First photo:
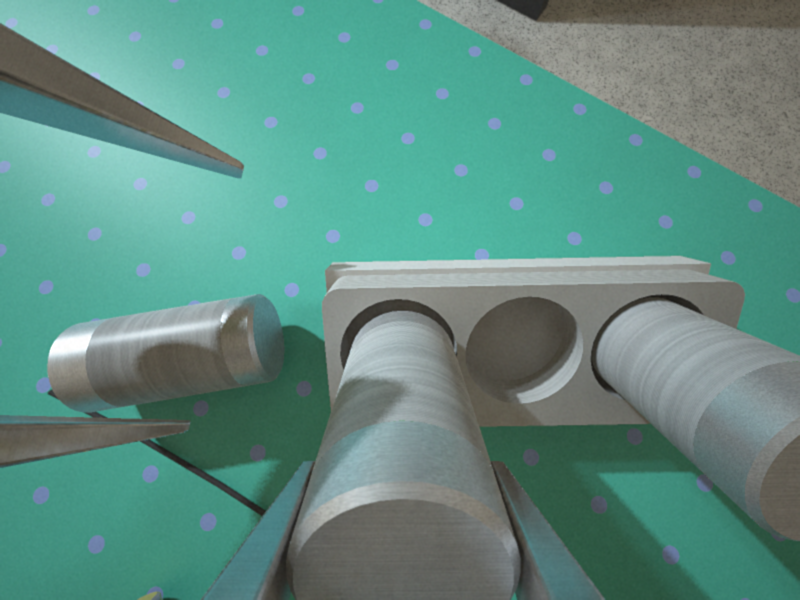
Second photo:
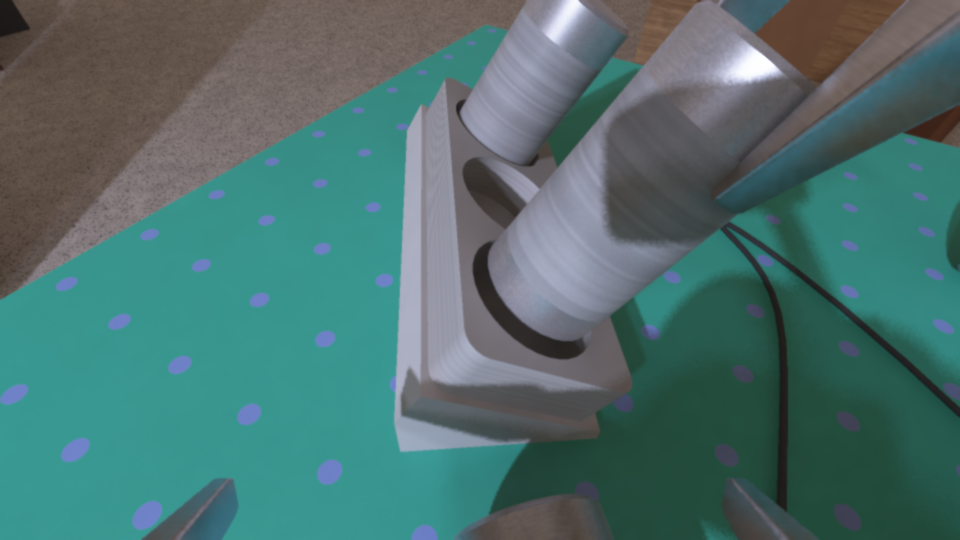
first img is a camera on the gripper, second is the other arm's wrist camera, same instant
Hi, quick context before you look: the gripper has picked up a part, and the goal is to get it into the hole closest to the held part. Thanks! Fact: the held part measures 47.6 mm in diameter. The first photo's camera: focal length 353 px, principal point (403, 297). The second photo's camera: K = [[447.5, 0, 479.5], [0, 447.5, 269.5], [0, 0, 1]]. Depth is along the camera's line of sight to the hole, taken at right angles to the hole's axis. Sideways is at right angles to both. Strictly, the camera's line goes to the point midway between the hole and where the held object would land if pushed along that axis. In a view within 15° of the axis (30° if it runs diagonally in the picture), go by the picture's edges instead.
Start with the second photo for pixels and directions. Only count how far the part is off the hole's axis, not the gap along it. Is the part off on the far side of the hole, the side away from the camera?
Yes

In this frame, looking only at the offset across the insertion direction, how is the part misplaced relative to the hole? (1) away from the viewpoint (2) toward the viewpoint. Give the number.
1

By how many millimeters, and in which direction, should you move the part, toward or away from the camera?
1.8 mm toward the camera

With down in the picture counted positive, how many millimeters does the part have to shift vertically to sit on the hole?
0.6 mm

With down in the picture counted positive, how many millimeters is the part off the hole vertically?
-0.6 mm

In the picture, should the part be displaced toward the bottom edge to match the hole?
Yes
